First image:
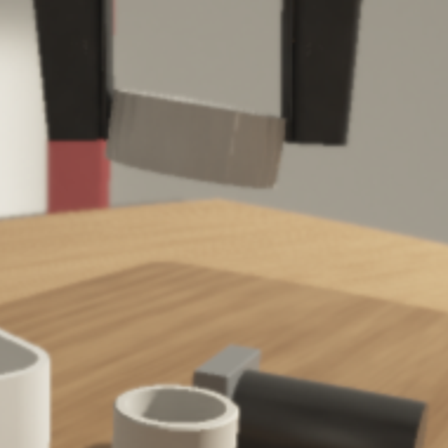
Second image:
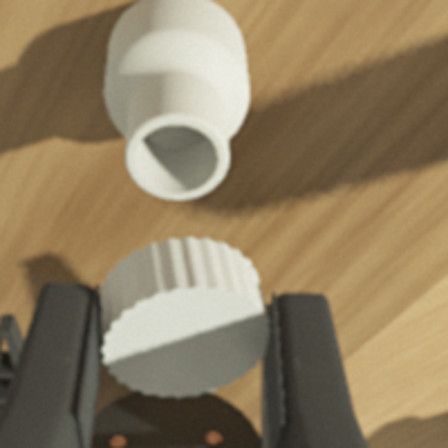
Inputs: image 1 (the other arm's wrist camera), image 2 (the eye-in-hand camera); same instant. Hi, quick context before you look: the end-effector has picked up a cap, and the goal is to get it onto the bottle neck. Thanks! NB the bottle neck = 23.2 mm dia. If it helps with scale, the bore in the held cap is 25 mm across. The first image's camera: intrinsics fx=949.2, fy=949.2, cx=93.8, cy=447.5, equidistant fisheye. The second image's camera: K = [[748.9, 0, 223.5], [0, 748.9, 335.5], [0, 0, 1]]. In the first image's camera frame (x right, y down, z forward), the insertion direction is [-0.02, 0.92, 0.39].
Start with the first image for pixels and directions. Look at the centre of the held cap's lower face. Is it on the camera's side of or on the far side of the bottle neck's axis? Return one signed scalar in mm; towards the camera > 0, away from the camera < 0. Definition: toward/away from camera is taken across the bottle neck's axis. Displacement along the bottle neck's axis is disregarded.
-0.8
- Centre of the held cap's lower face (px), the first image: [190, 170]
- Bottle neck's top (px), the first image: [175, 405]
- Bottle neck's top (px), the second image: [177, 160]
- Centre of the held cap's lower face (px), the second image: [179, 297]
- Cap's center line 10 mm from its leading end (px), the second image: [186, 338]
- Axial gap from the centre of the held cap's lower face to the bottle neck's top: 43.3 mm
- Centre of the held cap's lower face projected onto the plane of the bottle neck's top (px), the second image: [179, 157]
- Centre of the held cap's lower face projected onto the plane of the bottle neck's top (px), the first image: [178, 403]

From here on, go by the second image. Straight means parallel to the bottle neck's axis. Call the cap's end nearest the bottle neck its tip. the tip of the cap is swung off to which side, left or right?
left

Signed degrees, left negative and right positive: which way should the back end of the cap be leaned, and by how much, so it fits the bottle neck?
-7.2°
